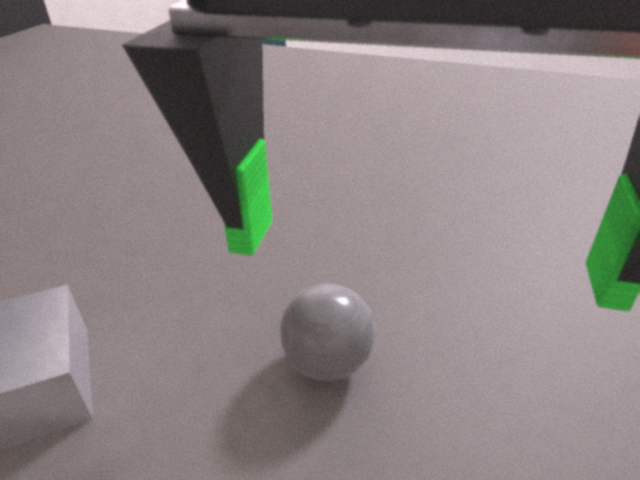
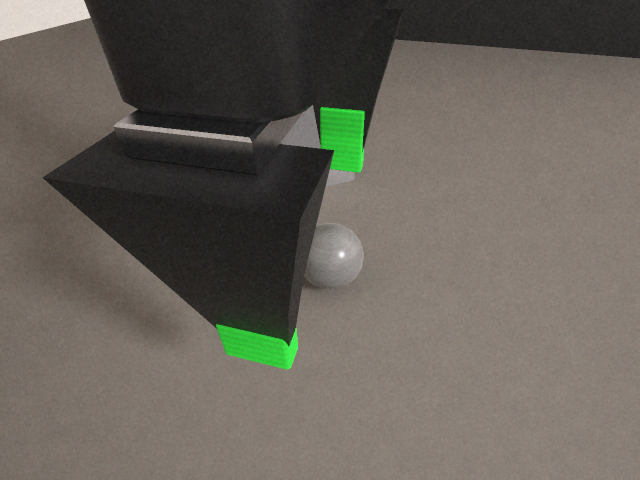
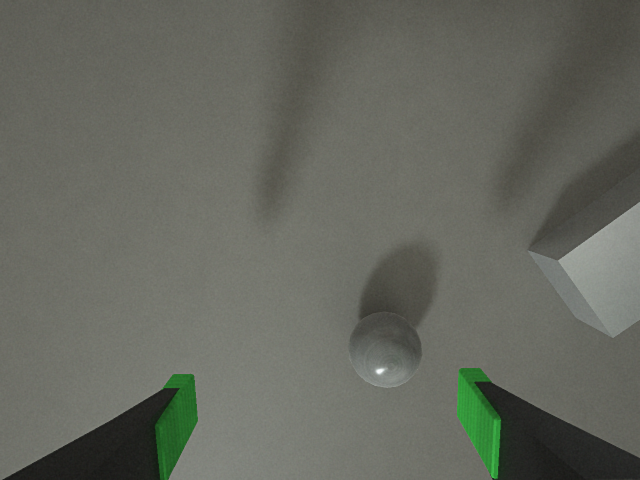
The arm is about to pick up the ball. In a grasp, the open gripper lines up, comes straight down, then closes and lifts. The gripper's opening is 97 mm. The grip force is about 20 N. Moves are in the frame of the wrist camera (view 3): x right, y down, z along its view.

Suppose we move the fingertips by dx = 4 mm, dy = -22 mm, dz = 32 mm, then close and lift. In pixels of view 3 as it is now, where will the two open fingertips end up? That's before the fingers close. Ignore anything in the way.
(227, 321) and (439, 317)

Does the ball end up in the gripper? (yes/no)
no

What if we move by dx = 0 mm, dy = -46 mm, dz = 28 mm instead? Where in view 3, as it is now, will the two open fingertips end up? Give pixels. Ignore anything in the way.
(217, 268) and (434, 263)

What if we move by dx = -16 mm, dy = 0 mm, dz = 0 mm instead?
(153, 398) and (413, 392)

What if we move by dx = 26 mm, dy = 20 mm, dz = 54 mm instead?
(280, 392) and (469, 388)
